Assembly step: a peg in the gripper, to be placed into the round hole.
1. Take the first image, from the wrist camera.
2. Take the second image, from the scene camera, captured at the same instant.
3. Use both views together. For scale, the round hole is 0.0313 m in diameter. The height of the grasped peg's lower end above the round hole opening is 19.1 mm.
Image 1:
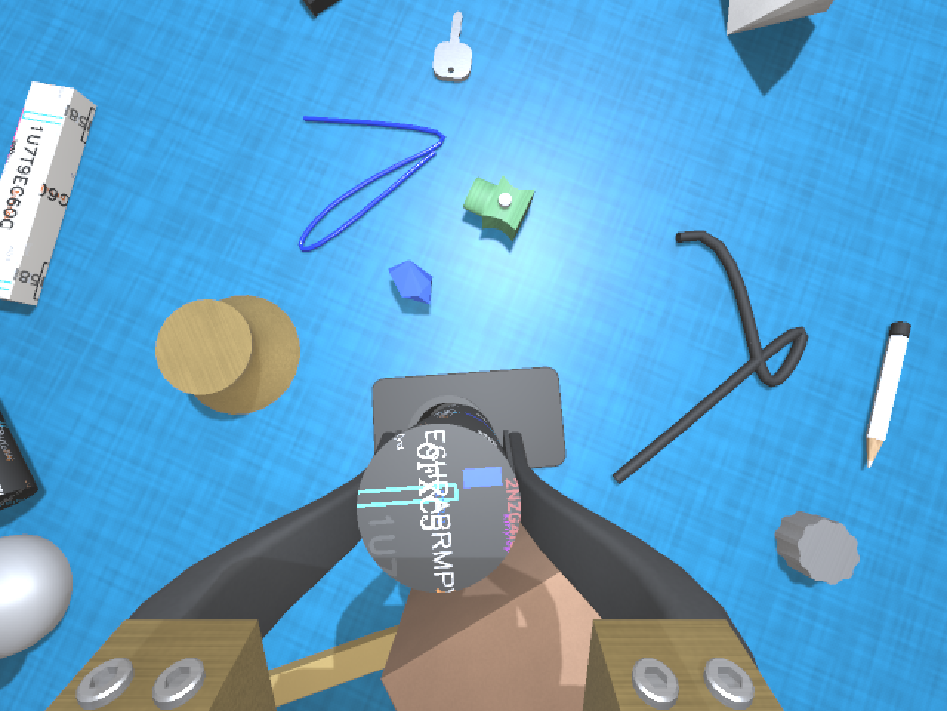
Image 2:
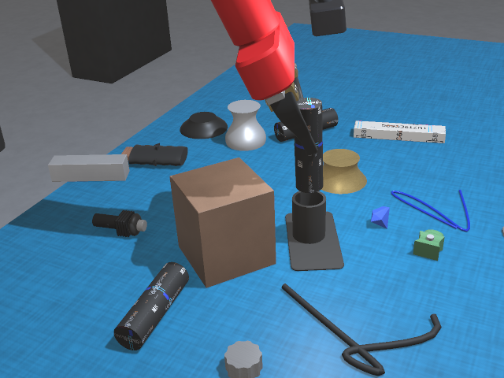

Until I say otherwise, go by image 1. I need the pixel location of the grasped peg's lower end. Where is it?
x=458, y=440
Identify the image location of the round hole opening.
x=448, y=437
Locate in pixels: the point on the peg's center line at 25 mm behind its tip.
x=456, y=449
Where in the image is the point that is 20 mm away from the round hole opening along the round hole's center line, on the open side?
x=445, y=441
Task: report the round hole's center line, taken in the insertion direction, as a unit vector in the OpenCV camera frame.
[0.00, 0.11, 0.99]
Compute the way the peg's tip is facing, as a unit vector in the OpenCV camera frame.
[0.00, 0.08, 1.00]
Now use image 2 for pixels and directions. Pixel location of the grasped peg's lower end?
x=309, y=185
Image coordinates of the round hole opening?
x=309, y=198
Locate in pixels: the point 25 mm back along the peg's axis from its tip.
x=308, y=165
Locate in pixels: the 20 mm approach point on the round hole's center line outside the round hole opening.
x=309, y=182
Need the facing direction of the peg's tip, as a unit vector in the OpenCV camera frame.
[0.07, 0.85, 0.52]
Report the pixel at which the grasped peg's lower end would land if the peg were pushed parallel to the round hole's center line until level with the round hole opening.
x=309, y=200
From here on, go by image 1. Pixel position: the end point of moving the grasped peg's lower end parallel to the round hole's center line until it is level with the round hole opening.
x=460, y=436
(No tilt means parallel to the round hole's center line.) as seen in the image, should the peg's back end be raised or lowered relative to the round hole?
it should be raised.
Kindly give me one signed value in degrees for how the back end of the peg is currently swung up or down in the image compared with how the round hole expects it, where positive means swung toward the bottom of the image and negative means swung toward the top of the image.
+2°
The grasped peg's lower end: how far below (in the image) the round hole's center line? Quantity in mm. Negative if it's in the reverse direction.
-0.1
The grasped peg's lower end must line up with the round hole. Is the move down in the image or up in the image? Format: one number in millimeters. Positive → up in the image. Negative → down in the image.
-0.1
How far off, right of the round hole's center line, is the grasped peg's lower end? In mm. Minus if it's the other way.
5.5
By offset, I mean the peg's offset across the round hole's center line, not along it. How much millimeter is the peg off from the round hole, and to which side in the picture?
5.5 mm to the right
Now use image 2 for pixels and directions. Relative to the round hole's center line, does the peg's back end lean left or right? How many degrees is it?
left, 2°
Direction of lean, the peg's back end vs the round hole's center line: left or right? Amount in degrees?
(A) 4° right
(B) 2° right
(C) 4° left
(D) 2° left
D
